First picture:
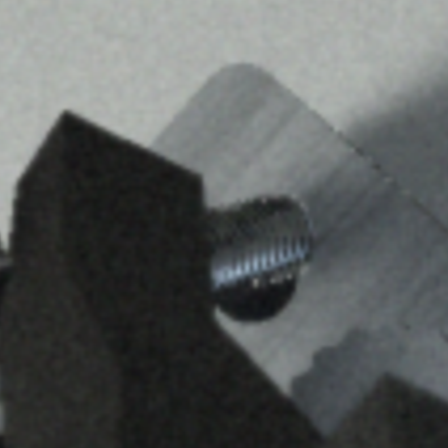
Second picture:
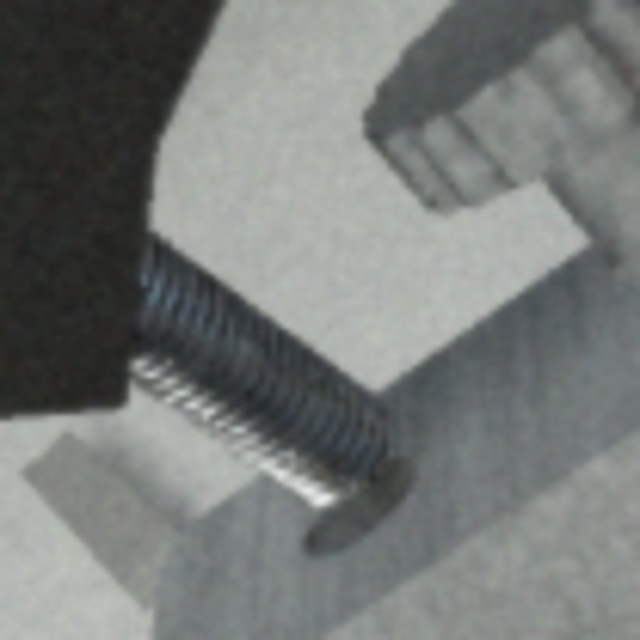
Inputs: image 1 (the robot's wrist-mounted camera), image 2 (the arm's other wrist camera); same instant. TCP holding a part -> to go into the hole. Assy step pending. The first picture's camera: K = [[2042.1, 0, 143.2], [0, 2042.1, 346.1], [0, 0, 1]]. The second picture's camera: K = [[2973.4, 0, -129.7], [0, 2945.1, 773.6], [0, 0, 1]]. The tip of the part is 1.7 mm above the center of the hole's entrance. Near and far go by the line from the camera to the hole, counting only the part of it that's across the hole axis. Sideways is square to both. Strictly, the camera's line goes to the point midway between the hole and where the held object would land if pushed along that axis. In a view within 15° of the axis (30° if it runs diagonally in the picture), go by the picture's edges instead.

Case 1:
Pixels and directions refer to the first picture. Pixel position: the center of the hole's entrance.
(252, 277)

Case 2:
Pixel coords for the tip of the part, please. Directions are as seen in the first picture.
(282, 235)

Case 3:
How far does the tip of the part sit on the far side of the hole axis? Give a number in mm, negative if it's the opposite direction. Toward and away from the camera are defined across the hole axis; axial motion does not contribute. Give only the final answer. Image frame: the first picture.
-1

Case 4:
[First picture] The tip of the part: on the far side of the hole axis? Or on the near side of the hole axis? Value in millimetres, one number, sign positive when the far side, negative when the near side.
-1

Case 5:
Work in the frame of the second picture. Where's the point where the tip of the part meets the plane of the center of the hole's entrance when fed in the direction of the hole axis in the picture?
(361, 471)

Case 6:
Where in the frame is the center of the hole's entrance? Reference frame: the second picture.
(360, 507)

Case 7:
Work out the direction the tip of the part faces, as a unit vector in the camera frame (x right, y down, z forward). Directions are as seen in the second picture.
[0.69, 0.36, 0.62]

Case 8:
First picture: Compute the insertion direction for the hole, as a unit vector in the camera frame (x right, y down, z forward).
[0.35, 0.12, 0.93]

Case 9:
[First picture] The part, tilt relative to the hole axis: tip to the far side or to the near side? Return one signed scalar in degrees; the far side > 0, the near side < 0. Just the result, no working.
-8.5

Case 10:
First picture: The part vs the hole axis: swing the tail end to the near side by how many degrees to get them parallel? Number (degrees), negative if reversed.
8.5

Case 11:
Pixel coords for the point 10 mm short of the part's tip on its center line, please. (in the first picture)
(216, 251)

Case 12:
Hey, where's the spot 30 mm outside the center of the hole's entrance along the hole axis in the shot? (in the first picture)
(138, 219)

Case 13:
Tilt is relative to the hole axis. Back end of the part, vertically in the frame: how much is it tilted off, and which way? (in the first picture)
24.2°, down

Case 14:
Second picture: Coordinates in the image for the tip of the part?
(343, 452)

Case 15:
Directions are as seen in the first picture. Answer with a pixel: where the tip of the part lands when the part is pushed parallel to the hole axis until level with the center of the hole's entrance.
(287, 238)

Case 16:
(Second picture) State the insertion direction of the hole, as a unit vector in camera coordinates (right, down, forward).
[0.67, 0.67, 0.31]

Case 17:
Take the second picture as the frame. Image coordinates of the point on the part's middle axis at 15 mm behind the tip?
(189, 342)

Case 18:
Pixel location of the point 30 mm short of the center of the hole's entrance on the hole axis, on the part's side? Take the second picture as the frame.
(33, 139)
